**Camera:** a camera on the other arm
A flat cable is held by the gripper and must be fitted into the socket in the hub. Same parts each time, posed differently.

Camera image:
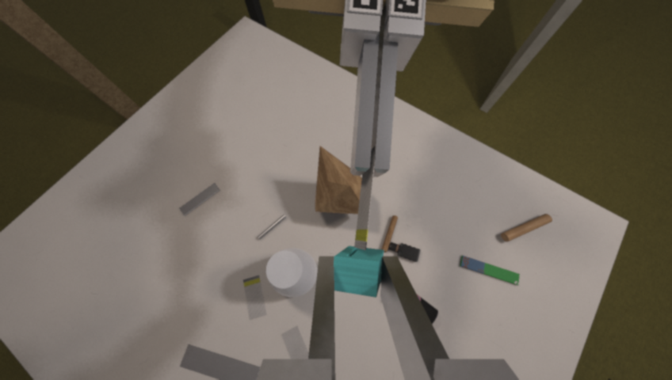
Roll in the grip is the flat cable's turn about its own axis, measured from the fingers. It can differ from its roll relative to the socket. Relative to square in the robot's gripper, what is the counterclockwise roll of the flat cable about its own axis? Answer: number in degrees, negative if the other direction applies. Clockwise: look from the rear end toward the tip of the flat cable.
6
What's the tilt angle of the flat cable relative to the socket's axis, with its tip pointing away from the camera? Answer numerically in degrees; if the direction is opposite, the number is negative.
-8
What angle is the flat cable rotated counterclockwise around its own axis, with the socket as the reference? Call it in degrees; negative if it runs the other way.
23
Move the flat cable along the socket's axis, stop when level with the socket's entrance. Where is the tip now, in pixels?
[359, 253]

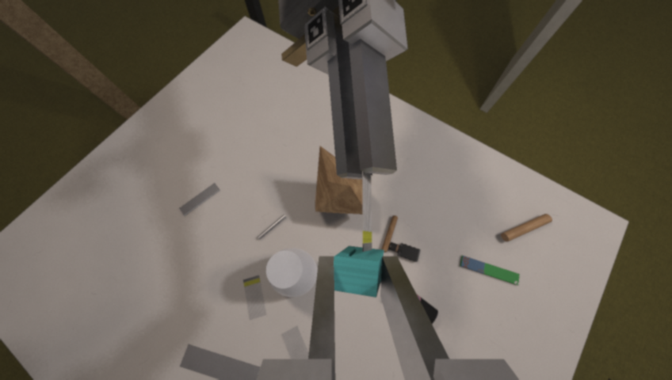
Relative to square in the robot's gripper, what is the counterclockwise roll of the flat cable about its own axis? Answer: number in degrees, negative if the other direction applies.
26
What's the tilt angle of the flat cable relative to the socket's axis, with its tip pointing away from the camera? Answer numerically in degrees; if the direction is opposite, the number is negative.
-7
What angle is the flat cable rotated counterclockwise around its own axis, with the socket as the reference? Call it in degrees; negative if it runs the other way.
-4
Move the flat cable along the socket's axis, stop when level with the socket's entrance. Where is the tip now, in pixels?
[367, 253]

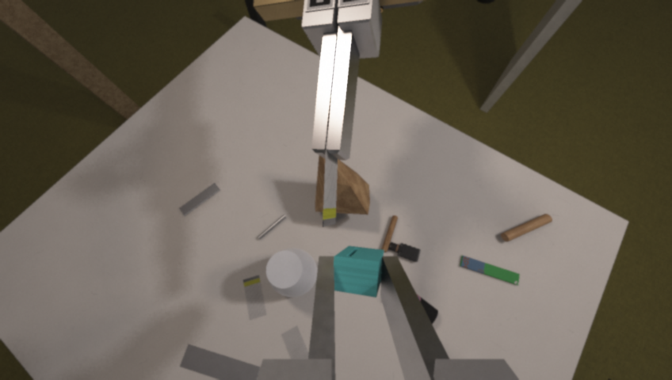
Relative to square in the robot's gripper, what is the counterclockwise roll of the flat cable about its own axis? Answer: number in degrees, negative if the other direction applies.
0
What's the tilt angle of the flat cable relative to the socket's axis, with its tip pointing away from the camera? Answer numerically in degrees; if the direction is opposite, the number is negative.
1
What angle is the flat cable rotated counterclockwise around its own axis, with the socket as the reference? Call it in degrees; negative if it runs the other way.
-2
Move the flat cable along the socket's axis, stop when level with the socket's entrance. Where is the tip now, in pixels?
[327, 245]

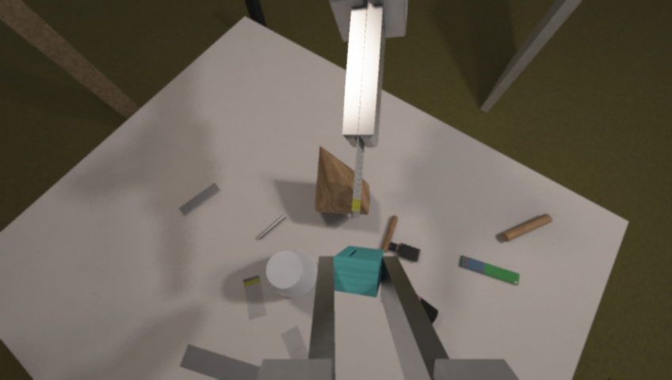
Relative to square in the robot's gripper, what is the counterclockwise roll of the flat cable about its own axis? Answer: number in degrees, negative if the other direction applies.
0
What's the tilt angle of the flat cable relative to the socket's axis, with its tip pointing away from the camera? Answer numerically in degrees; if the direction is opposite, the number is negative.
0
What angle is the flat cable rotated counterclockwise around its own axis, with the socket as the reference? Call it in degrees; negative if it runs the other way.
0
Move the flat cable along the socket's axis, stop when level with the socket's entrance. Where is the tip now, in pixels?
[353, 251]
